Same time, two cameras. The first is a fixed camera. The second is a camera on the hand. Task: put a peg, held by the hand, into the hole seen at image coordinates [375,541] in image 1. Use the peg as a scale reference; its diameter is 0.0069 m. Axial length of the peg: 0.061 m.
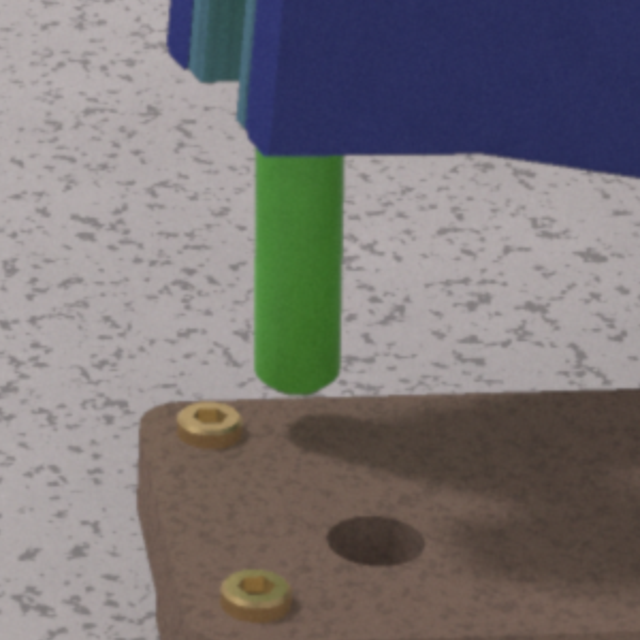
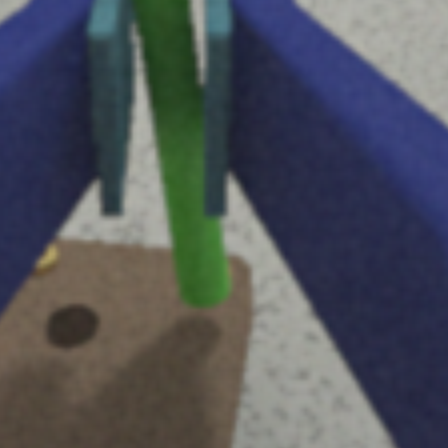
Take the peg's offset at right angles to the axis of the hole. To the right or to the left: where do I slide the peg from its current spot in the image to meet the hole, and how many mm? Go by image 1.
To the right, 6.9 mm

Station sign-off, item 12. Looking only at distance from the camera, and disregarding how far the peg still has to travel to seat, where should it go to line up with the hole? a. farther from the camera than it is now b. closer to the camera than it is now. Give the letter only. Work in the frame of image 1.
b

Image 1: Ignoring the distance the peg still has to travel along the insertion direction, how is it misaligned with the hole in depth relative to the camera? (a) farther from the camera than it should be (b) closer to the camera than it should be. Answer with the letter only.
a

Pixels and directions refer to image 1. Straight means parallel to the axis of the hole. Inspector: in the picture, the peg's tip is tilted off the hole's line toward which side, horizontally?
Right

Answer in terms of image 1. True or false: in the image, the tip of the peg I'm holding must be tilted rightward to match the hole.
False

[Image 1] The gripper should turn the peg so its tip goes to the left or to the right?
So the tip goes to the left.

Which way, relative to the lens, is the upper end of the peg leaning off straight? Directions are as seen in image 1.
Toward the lens

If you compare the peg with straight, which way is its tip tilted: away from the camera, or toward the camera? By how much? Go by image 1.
Away from the camera, 4.9 degrees
